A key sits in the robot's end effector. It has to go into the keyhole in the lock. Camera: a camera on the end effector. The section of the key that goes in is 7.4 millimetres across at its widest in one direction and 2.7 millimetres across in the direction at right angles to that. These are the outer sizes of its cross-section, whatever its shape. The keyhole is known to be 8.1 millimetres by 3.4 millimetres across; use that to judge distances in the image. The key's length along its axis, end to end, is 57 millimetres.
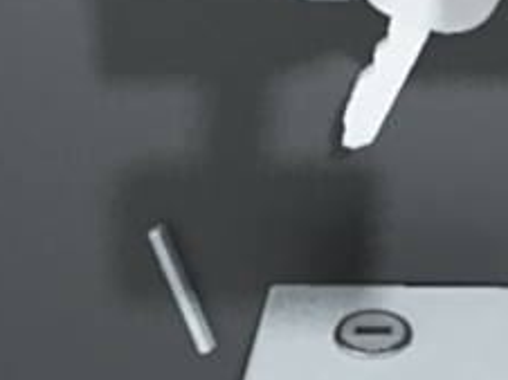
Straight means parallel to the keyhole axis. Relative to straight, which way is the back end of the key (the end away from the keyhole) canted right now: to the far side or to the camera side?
Camera side
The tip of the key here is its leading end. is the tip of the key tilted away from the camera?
yes
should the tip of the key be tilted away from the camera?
no
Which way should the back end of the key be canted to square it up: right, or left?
It should be canted left.
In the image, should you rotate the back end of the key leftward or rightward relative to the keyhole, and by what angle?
Leftward, 20°
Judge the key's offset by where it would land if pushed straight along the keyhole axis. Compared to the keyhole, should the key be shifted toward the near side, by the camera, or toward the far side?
Toward the far side, 3 mm.
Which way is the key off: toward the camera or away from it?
Toward the camera, 3 mm.
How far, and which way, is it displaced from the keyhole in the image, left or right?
4 mm left
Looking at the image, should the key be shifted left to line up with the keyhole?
No
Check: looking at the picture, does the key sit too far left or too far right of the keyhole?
Too far left
